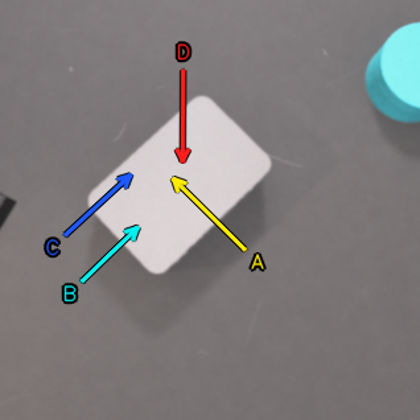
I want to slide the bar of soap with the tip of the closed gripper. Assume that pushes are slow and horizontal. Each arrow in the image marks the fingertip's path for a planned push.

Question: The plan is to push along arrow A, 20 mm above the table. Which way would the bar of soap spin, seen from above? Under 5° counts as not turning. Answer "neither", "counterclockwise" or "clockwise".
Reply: neither
